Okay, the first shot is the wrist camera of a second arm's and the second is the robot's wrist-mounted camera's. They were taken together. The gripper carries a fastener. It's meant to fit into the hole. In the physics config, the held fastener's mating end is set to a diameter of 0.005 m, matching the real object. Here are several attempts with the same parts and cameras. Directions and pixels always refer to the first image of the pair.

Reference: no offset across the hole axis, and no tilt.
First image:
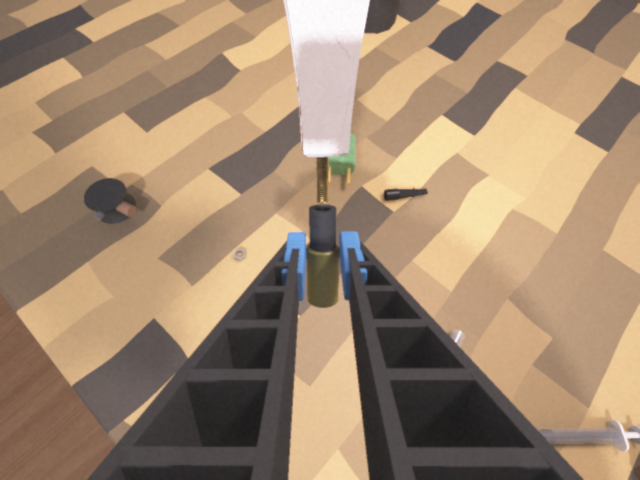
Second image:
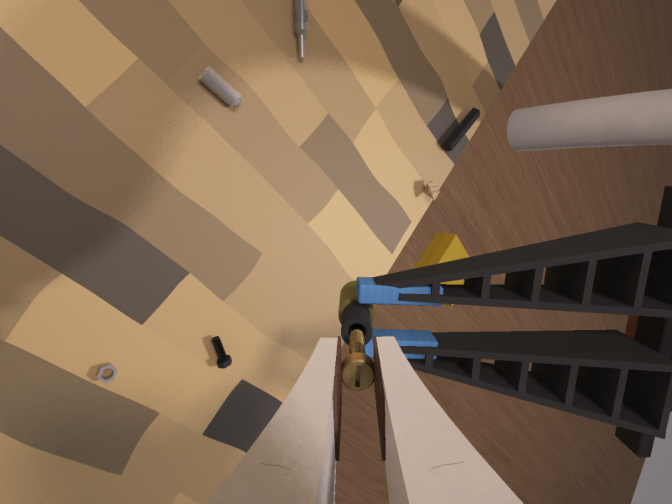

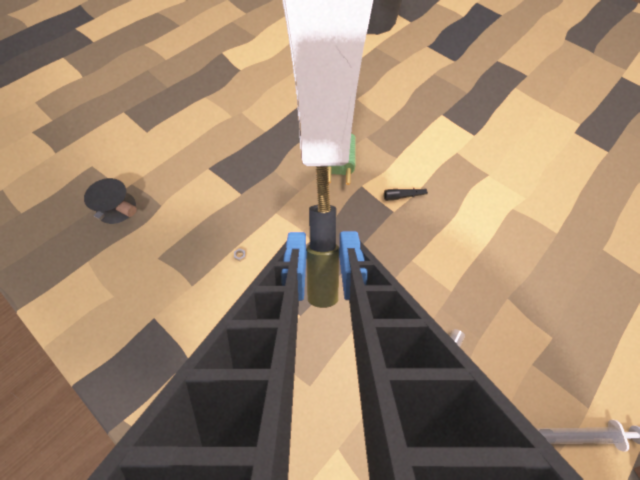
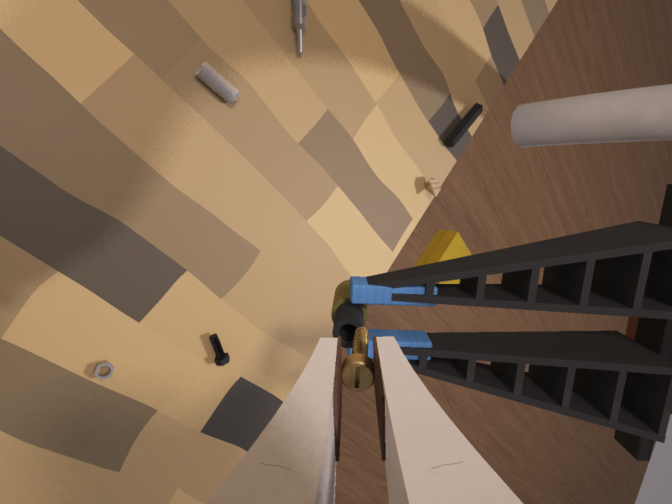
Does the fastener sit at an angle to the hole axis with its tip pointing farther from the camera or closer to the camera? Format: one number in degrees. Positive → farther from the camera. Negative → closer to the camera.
-3
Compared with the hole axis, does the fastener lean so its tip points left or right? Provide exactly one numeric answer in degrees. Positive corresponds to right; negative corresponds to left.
3
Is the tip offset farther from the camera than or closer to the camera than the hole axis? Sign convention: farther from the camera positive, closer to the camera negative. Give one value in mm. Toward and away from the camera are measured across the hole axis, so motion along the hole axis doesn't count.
-4.5
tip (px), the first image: (324, 211)

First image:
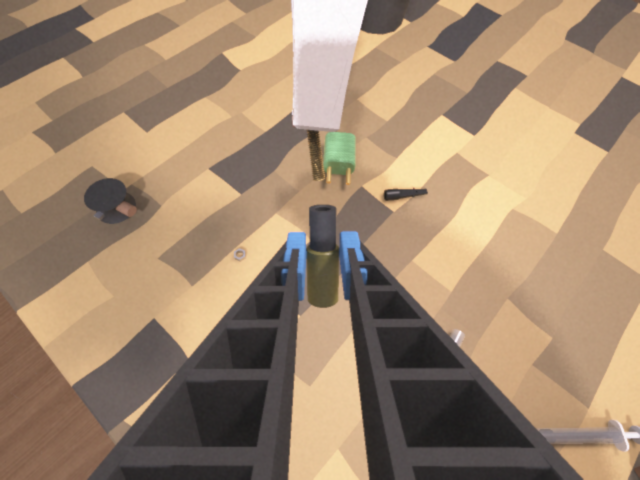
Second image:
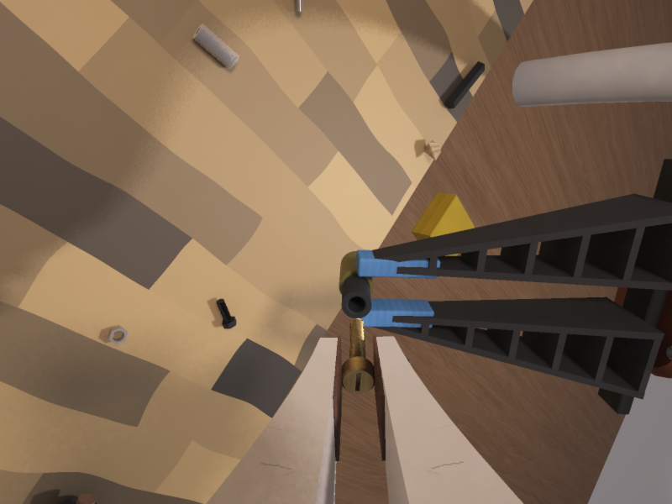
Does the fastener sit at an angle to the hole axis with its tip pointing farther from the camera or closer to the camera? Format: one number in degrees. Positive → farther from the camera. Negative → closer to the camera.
0
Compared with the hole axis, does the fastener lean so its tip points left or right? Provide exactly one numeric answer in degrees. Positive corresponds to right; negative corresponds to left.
7
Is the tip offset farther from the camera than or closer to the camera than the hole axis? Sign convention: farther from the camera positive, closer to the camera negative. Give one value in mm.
-0.1
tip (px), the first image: (319, 179)
